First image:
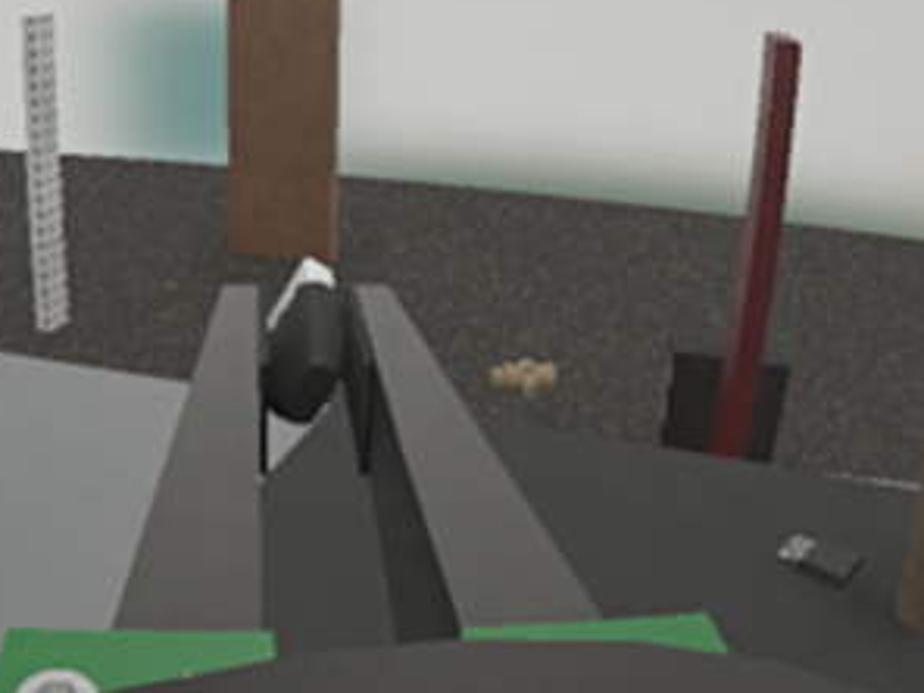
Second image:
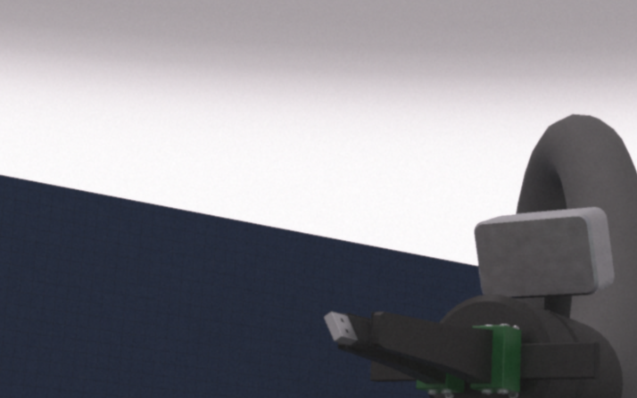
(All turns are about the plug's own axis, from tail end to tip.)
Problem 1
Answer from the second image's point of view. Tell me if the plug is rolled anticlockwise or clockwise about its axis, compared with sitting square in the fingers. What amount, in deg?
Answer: anticlockwise, 30 degrees

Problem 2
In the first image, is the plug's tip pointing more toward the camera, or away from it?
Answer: away

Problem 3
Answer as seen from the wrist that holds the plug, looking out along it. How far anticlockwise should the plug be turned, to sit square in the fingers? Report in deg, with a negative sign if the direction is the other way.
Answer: 30

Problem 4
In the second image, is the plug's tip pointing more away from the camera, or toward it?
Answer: toward

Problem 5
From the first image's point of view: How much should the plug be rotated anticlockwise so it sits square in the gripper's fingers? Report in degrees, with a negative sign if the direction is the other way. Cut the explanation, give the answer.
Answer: 30
